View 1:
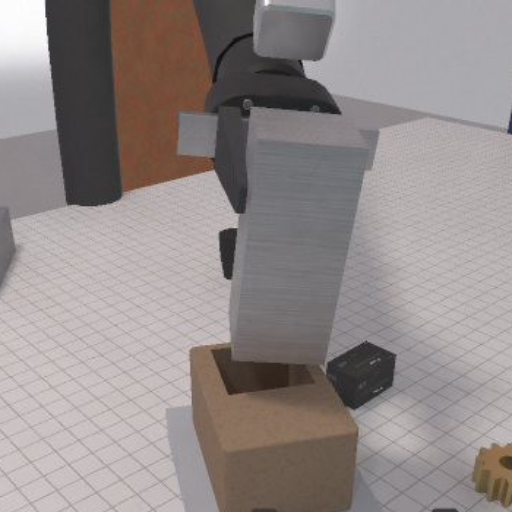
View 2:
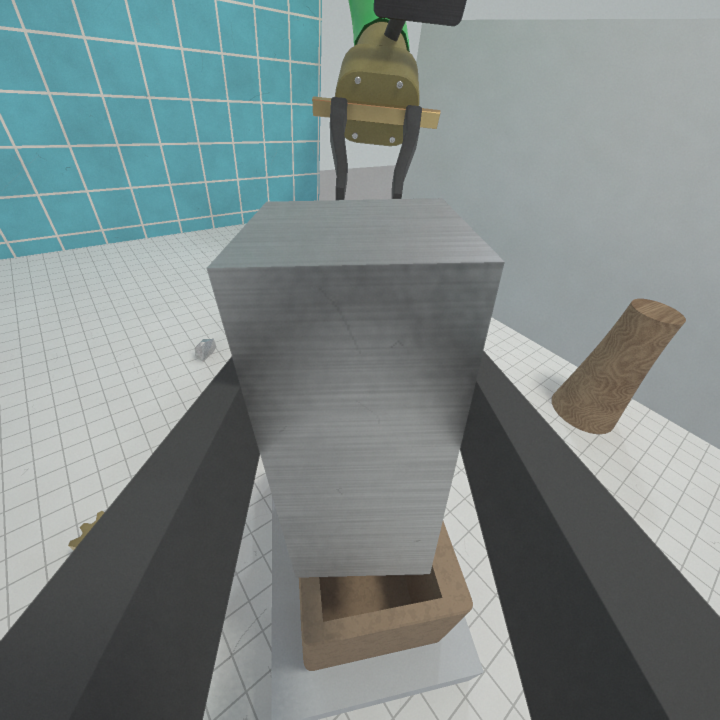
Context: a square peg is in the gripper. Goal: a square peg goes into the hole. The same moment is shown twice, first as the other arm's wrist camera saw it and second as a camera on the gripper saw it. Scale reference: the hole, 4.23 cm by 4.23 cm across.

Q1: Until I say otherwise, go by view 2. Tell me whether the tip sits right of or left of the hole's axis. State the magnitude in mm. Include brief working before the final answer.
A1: Tip at (361, 512), hole at (371, 544)
Gap along the axis ≈ 18.1 mm
Pushed straight in, it lands at (357, 534)
Its miss has a component of 16.9 px left
Scale that way ≈ 2.59 px/mm
Offset = 16.9 / 2.59 = 6.5 mm
Final answer: 6.5 mm left
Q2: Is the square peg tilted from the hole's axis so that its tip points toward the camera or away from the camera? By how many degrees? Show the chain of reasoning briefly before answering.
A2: Tip at (361, 512)
50 mm back along its center line: (359, 413)
If it were straight, that would be at (379, 423)
The difference has a component of 5.9 px away from the camera
At about 2.84 px/mm, that's 5.9 / 2.84 = 2.1 mm
Its tail end leans asin(2.1 / 50) = 2° that way, so its tip points toward the camera
Final answer: 2° toward
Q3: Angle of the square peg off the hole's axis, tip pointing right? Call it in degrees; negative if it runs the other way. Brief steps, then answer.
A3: Tip at (361, 512)
50 mm back along its center line: (359, 413)
If it were straight, that would be at (379, 423)
The difference has a component of 22.1 px left
At about 3.69 px/mm, that's 22.1 / 3.69 = 6.0 mm
Its tail end leans asin(6.0 / 50) = 7° that way, so its tip points right
Final answer: +7
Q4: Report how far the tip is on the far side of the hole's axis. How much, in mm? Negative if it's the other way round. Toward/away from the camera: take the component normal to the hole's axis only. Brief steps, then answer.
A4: View 2: tip at (361, 512), hole at (371, 544)
View 1: tip at (274, 337), hole at (261, 365)
Let g be the gap along the axis, d the offset away from view 2's camera, and s the offset to the right in view 2
s ≈ -6.5 mm
In view 2 it looks 8.7 mm out along the axis: 0.38 g + 0.92 d + 0.05 s = 8.7
In view 1 it looks 13.6 mm out along the axis: 0.85 g - 0.52 d + 0.09 s = 13.6
Solving: g = 18.1 mm, d = 2.3 mm
Final answer: +2.3
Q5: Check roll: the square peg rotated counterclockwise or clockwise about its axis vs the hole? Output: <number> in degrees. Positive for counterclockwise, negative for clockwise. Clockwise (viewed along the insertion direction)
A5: -10
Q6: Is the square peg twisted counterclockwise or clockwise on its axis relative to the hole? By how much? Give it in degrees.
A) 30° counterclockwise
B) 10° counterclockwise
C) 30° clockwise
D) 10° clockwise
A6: D
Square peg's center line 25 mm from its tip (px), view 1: (281, 291)
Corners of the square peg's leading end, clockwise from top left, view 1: (228, 311), (311, 316), (324, 365), (232, 360)
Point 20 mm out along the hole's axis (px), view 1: (261, 330)
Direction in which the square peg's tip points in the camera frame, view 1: [-0.11, 0.82, 0.56]
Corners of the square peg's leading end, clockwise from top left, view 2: (309, 465), (411, 462), (430, 574), (295, 577)
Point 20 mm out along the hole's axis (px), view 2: (378, 521)
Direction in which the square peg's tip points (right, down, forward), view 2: [0.01, 0.81, 0.59]
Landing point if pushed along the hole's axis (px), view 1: (273, 369)
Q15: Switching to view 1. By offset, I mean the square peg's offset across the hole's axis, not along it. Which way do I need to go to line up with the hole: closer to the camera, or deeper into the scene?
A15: Deeper into the scene.
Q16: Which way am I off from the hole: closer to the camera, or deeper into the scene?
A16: Closer to the camera.
